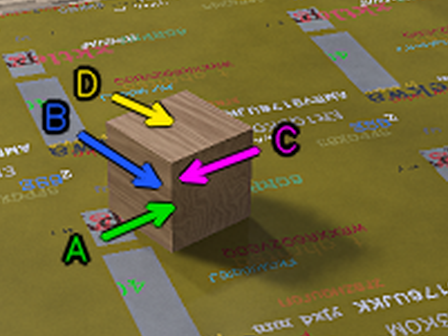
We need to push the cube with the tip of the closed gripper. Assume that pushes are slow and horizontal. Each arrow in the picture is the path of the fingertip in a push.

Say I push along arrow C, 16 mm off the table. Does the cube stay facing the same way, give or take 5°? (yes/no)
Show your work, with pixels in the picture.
The push goes from (255, 150) to (184, 177).
In the picture, it goes mostly left.
The center of mass is at (179, 169). Projected to the push's height, it's at (179, 179).
The push's line passes through the center of mass.
Pushing left, through the center of mass, slides it with almost no turn.
Answer: yes
